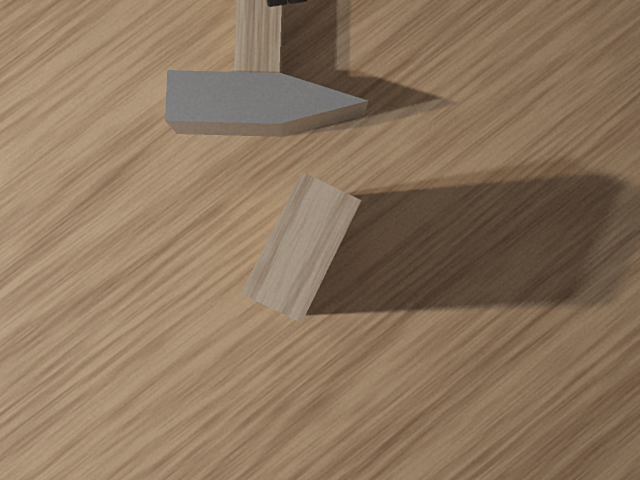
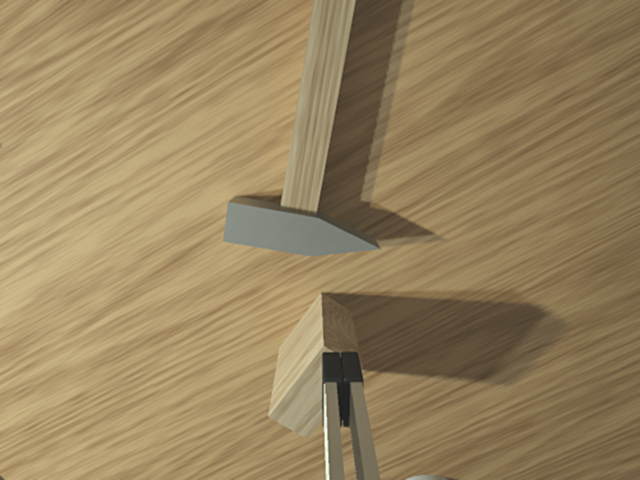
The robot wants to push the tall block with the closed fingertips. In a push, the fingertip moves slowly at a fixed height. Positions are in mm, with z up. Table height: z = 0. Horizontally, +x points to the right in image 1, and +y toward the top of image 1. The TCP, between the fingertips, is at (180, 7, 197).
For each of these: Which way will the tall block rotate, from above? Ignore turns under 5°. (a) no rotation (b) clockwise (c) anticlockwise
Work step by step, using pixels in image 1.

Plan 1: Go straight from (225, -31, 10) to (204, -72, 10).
Center of mass: (303, 252)
Path: (370, 181) to (337, 246)
Looking along the push, its line passes 15 mm left of the center of mass.
Pushing on the left turns it clockwise.
Answer: b
